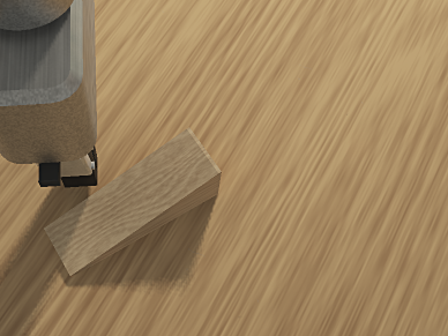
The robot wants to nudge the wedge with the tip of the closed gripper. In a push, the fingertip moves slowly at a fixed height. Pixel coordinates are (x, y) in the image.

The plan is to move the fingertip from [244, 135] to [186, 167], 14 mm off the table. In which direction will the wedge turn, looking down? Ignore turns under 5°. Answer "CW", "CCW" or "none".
none
